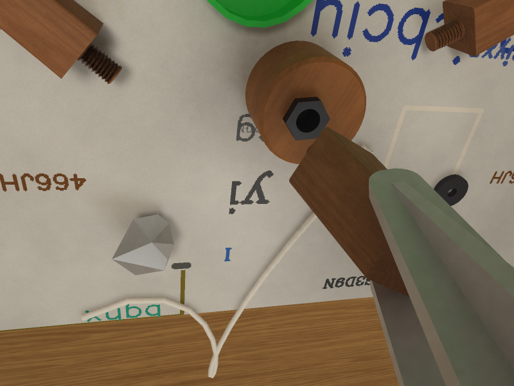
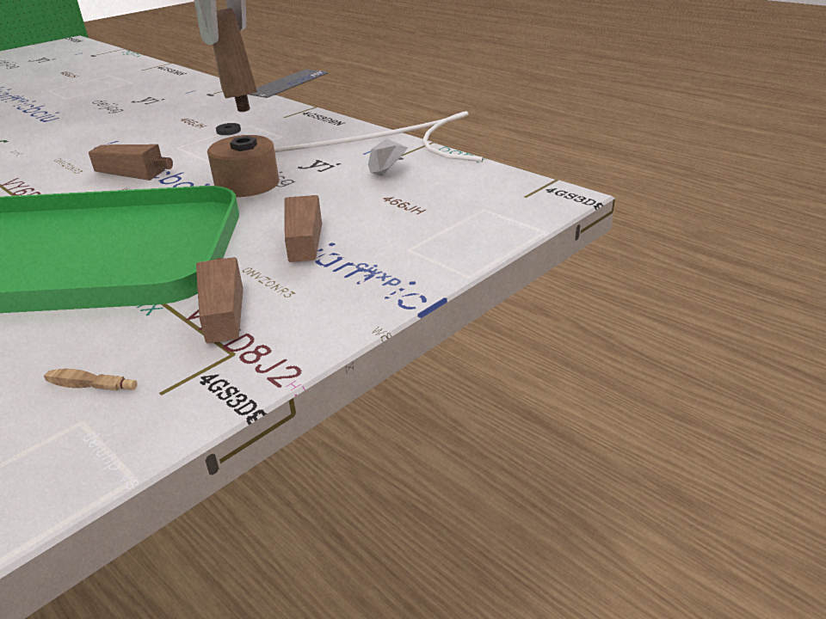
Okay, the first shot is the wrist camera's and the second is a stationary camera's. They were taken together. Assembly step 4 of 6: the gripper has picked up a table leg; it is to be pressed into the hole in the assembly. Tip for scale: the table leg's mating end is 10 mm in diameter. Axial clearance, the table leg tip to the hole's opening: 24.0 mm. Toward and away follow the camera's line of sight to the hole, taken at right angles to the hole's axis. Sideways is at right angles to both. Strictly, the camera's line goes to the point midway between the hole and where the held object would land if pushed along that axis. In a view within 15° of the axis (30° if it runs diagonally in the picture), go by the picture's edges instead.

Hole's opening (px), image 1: (308,121)
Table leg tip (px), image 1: (317,152)
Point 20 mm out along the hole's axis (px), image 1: (324,140)
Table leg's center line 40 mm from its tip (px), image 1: (360,201)
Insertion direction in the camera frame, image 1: [-0.22, -0.54, 0.81]
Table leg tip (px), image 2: (244,109)
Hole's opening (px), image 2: (243,140)
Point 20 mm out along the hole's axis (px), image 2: (238,115)
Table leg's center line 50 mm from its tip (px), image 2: (227,42)
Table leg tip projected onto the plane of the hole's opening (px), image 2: (249,140)
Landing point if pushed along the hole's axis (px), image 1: (299,128)
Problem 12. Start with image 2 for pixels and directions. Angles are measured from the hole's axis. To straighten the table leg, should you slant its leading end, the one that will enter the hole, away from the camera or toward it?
toward
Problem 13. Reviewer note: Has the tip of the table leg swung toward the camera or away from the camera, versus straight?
The tip has swung 5° away from the camera.
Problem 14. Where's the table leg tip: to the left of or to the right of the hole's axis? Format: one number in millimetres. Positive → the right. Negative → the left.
+5
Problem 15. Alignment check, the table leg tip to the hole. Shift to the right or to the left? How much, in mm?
Left, 5 mm
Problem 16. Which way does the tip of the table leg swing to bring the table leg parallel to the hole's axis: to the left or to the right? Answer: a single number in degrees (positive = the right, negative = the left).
-3
